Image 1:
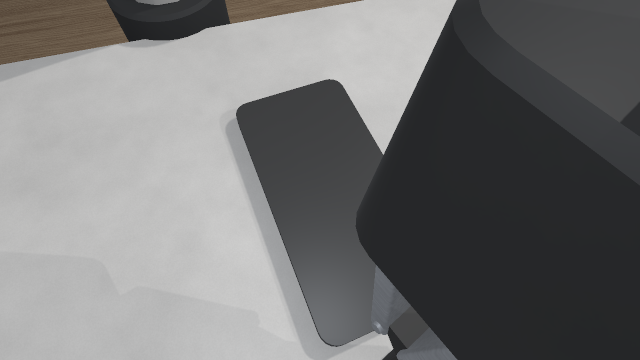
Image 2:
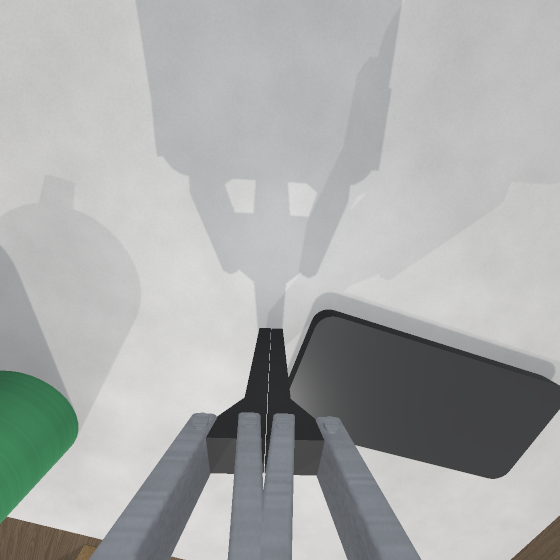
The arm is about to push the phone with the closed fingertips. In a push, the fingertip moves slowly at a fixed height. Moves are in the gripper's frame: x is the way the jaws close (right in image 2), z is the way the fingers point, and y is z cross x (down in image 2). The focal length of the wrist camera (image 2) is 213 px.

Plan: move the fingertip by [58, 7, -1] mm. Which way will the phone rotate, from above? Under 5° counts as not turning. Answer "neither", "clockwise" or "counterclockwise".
clockwise

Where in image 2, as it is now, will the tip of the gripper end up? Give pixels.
[370, 356]

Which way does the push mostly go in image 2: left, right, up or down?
right

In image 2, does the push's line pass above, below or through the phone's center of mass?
Above it

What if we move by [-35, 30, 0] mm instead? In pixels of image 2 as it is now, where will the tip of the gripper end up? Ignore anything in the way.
[210, 379]

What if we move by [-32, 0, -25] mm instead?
[195, 376]
